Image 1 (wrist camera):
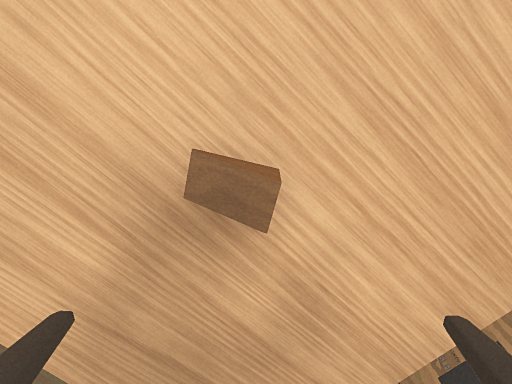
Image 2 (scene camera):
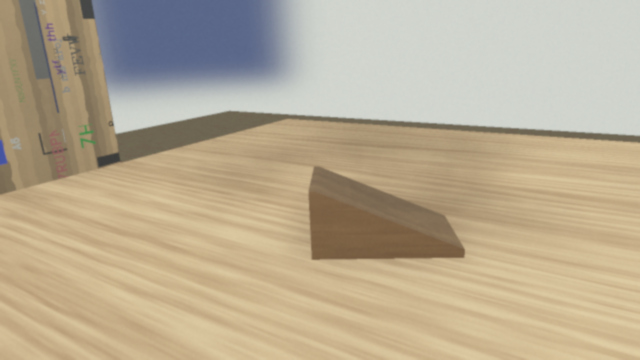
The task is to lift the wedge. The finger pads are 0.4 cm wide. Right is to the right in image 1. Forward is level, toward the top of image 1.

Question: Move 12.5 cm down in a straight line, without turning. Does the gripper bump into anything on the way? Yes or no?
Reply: Yes
